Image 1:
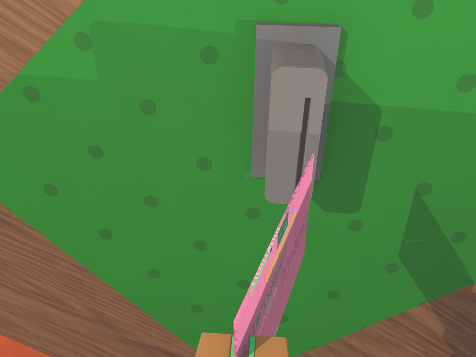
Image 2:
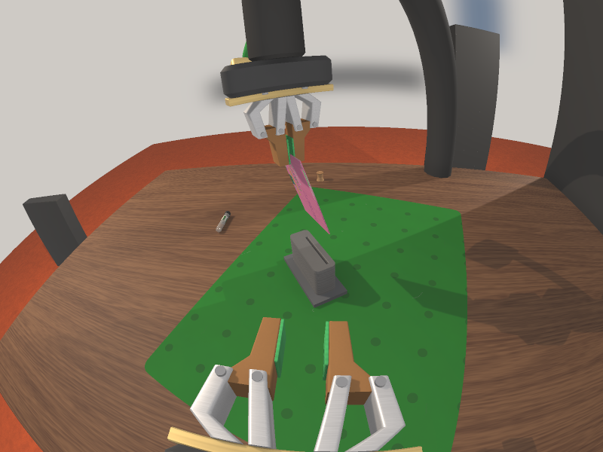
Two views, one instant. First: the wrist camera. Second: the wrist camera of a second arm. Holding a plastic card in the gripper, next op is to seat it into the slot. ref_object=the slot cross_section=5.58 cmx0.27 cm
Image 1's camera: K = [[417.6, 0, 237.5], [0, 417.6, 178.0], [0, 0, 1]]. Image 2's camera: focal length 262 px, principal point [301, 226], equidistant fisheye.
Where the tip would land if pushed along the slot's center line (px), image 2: [318, 251]
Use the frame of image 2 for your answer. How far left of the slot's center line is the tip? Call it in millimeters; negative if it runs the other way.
-3
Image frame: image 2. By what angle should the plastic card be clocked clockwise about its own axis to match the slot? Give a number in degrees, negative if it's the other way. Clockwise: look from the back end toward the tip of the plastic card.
1
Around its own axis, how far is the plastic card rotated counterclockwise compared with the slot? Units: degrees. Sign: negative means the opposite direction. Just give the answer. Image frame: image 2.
1
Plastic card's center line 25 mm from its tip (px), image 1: [293, 244]
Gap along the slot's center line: 42 mm
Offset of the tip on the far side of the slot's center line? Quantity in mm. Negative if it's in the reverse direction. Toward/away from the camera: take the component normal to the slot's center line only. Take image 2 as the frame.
-4
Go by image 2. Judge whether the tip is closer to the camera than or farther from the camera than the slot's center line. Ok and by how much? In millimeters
4 mm closer
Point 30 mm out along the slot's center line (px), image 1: [305, 182]
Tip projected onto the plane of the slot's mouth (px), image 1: [302, 158]
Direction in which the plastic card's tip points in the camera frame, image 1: [0.36, -0.51, 0.78]
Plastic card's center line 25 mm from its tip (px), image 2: [309, 203]
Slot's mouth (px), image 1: [302, 150]
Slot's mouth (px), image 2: [316, 249]
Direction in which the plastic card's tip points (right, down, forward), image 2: [0.34, 0.70, 0.63]
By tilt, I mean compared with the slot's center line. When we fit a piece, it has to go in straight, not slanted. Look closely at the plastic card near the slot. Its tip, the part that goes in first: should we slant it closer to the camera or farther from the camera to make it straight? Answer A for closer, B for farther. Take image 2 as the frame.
A
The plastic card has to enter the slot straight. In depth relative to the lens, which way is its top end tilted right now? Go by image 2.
Toward the lens
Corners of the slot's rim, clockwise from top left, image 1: [305, 98], [311, 98], [299, 194], [294, 194]
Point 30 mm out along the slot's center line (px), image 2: [314, 228]
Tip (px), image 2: [316, 221]
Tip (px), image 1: [307, 208]
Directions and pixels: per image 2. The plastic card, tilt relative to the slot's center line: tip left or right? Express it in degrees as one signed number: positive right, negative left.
15
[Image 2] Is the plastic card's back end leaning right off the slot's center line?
No
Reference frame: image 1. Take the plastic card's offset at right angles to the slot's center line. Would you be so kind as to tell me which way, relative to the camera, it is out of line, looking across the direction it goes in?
Away from the camera
